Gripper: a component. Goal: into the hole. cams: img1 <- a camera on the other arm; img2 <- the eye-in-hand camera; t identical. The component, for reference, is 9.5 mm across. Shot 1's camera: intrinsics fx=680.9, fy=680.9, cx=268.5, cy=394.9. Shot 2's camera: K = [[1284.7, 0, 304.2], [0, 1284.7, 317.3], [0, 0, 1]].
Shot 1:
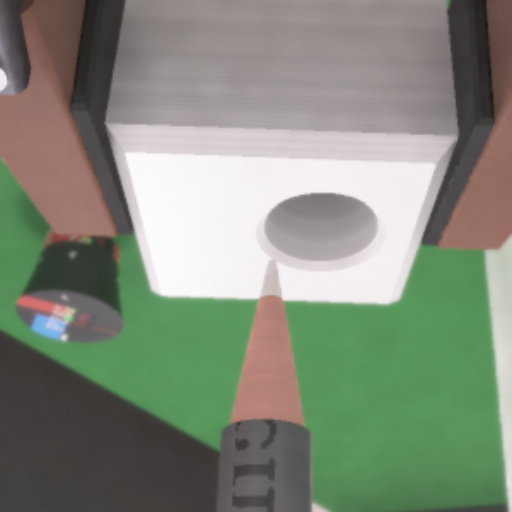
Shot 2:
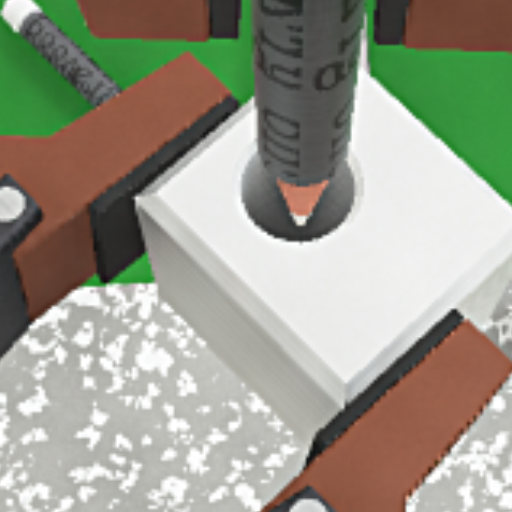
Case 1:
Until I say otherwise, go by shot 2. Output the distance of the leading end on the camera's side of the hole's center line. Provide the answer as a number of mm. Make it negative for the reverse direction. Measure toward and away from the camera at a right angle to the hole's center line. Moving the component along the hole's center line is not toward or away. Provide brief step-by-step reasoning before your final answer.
Shot 2: leading end at [300, 222], hole at [298, 185]
Shot 1: leading end at [272, 261], hole at [320, 235]
Let g be the gap along the axis, d the offset away from shot 2's camera, and s the offset to the right in shot 2
s ≈ 0.6 mm
In shot 2 it looks -4.4 mm out along the axis: 0.4 g + 0.92 d = -4.4
In shot 1 it looks 3.0 mm out along the axis: 0.81 g + 0.46 d + 0.37 s = 3.0
Solving: g = 8.2 mm, d = -8.3 mm
Final answer: 8.3
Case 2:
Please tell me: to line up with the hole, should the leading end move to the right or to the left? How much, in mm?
left, 0.6 mm
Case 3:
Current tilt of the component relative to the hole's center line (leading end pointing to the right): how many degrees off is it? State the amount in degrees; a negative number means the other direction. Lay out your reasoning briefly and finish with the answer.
Leading end at [300, 222]
30 mm back along its center line: [304, 105]
If it were straight, that would be at [307, 105]
The difference has a component of 3.3 px to the left
At about 10.36 px/mm, that's 3.3 / 10.36 = 0.3 mm
Its rear end leans asin(0.3 / 30) = 1° that way, so its leading end points to the right
Final answer: 1
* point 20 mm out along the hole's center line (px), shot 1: [319, 376]
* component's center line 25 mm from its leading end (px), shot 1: [265, 467]
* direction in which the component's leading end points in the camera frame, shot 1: [0.03, -0.92, 0.39]
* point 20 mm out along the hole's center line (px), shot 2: [301, 113]
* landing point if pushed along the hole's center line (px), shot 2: [299, 246]
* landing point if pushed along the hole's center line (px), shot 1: [274, 205]
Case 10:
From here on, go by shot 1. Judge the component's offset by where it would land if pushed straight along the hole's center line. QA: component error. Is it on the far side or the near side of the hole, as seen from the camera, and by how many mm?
Near side, 5.9 mm
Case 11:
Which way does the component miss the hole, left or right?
left
